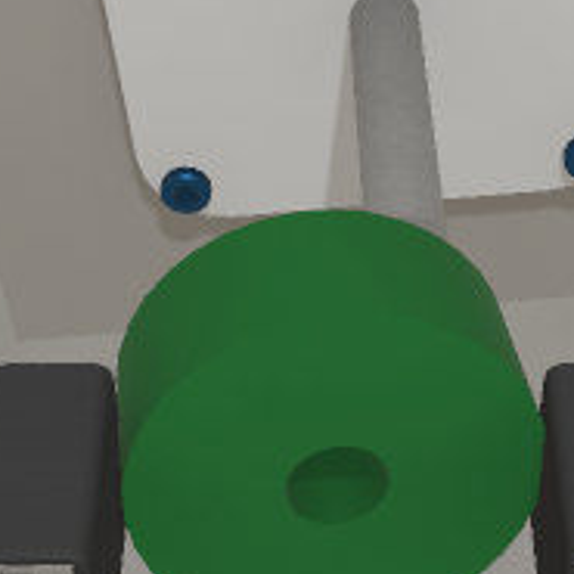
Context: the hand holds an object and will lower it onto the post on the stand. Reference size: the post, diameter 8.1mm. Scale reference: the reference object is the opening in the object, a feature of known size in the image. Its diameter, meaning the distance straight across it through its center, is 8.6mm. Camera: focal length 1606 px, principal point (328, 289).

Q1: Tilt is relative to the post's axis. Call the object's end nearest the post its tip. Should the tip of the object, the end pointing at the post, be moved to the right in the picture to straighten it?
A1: Yes

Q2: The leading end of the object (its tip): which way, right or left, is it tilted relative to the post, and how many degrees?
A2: Left, 7°

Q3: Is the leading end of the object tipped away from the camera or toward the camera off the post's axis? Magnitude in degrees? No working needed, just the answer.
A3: Away, 5 deg

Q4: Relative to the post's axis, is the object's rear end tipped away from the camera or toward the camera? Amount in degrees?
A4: Toward, 5 deg

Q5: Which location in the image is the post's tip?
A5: (407, 247)

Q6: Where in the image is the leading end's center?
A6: (313, 372)

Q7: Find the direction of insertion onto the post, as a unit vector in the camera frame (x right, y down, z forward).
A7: [-0.03, -0.67, 0.74]

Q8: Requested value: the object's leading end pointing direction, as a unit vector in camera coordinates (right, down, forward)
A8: [-0.14, -0.59, 0.80]

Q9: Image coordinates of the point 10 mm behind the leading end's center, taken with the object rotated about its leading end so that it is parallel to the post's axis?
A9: (316, 456)
